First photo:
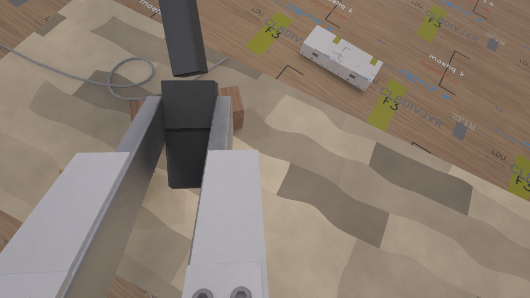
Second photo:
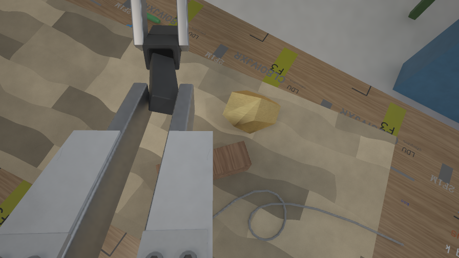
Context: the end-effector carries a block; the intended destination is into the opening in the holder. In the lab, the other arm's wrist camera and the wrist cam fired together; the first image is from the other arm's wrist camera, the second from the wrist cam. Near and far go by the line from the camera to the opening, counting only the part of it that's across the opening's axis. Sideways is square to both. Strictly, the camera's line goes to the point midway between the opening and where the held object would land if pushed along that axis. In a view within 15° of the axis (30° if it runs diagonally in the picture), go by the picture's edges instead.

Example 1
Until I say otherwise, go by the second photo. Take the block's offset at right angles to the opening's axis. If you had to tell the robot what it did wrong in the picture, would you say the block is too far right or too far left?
I'd say it's too far right.
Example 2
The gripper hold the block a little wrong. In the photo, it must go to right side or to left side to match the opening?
Left side
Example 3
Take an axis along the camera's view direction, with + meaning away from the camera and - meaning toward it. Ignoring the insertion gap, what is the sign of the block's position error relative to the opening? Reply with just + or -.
+
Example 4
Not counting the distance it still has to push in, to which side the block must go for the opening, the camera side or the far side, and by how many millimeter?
To the camera side, 1.5 mm.
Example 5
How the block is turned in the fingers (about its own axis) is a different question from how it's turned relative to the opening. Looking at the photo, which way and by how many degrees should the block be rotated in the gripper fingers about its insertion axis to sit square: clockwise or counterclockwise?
counterclockwise, 20.2°
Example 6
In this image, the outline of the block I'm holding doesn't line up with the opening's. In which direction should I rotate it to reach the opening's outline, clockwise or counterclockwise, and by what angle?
Counterclockwise, 20.2°.
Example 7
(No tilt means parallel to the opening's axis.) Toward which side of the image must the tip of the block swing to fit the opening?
Right
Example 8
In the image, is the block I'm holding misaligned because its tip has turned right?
No
